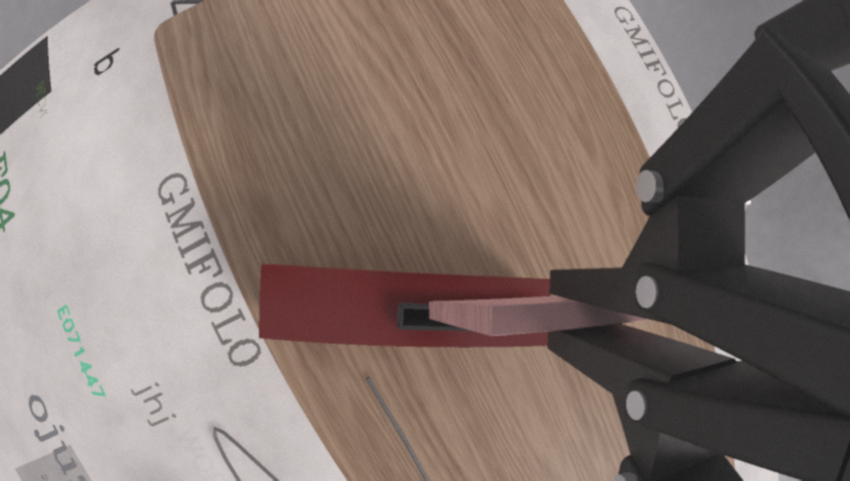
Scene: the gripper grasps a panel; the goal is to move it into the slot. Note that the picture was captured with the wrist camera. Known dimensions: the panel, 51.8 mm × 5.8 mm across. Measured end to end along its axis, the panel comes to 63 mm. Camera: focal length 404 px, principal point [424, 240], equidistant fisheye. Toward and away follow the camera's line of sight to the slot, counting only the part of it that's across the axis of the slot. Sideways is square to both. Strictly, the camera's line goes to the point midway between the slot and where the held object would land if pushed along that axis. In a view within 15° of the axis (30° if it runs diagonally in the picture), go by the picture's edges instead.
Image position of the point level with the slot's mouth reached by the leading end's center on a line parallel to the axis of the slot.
[494, 305]

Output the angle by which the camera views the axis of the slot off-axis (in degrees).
18

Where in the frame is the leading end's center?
[501, 307]

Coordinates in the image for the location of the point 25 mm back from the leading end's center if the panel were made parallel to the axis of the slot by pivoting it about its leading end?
[530, 314]

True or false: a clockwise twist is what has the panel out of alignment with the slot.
False

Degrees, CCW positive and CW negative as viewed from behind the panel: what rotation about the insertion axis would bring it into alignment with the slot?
-4°

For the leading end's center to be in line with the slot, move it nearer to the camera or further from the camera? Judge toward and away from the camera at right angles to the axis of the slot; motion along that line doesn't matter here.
Nearer

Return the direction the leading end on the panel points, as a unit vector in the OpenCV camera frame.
[-0.17, 0.13, 0.98]

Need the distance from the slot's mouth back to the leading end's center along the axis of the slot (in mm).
7

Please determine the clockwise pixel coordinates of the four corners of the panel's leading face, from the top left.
[428, 301], [564, 295], [564, 310], [429, 318]

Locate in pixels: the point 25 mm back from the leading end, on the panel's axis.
[530, 308]

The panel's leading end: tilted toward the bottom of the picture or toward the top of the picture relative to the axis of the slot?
Down

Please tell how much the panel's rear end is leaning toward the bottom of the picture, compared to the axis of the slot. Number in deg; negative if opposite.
-4

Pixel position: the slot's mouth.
[474, 318]

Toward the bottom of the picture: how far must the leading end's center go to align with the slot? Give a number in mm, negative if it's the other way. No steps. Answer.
7

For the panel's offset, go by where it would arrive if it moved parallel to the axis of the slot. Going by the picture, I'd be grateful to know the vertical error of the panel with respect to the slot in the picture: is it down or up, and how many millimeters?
Up, 7 mm

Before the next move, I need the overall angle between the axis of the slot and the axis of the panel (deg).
4
